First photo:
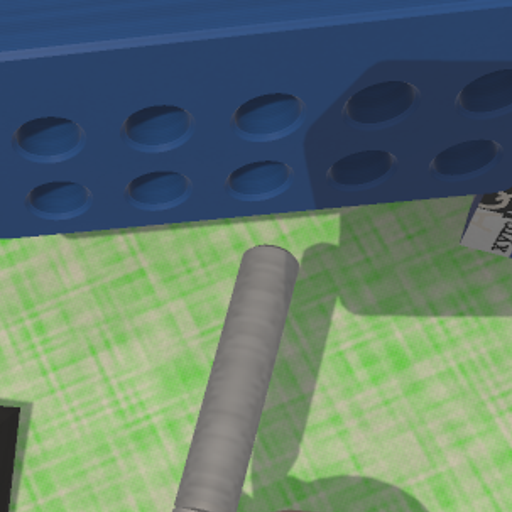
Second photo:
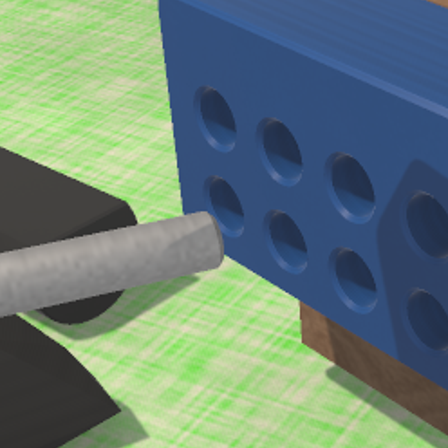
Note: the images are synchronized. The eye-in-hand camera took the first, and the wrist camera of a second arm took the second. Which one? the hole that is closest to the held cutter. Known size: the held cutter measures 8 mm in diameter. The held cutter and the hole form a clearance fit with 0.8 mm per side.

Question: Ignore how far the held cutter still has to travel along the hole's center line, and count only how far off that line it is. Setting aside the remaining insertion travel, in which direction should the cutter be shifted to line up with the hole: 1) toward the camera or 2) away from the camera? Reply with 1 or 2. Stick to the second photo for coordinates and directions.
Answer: 1
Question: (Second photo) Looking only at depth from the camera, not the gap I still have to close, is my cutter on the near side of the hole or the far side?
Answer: It's on the far side.
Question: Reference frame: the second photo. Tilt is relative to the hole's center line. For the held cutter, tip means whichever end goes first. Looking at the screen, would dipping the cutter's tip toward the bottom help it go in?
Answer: No
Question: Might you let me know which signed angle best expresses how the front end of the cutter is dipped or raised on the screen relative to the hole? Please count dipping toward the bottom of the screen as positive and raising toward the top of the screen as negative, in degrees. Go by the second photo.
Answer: +12°
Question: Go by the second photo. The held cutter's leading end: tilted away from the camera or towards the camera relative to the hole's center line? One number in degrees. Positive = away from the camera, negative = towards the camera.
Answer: -15
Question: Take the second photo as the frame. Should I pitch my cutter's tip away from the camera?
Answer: Yes.
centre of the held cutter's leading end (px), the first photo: [271, 257]
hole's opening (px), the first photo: [268, 118]
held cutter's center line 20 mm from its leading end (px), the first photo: [237, 385]
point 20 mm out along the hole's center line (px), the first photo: [283, 240]
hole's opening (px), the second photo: [348, 188]
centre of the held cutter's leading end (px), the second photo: [216, 238]
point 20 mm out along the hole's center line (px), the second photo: [241, 238]
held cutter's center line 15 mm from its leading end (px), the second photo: [108, 261]
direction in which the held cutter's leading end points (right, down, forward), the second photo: [0.91, -0.24, 0.35]
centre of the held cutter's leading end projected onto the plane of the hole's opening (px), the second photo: [340, 182]
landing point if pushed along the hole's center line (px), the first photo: [255, 118]
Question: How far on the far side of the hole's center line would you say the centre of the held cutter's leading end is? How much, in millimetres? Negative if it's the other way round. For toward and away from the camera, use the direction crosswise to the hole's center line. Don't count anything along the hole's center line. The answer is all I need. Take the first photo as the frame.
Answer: -0.5
